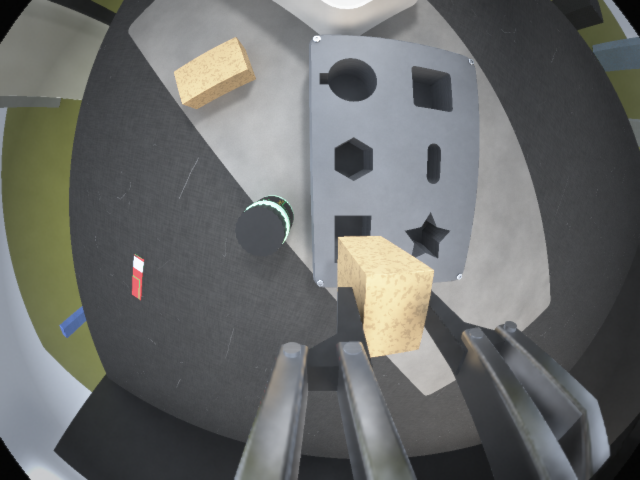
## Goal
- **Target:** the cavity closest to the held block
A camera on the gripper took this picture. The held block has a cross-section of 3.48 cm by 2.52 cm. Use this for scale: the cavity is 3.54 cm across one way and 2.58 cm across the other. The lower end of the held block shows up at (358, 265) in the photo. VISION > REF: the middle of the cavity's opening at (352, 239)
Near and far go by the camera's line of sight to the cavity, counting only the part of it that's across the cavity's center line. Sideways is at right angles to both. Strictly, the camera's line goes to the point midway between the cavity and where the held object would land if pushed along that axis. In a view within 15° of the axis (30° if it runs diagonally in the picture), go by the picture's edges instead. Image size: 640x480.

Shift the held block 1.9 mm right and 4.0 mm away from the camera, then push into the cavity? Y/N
No. That move goes the wrong way. Swing the held block's tail end 7 degrees left and 4 degrees away from the camera, pivoting on its tip. Shift the held block 1.9 mm right and 4.0 mm toward the camera. Then push it straight in.
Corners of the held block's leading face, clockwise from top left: (337, 236), (380, 235), (376, 290), (337, 293)
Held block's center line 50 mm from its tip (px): (388, 305)
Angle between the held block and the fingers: 5 degrees
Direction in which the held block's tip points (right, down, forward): [-0.09, -0.22, 0.97]
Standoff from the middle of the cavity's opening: 33.4 mm
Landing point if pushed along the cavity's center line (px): (351, 245)
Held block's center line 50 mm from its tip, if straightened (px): (376, 317)
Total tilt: 8 degrees
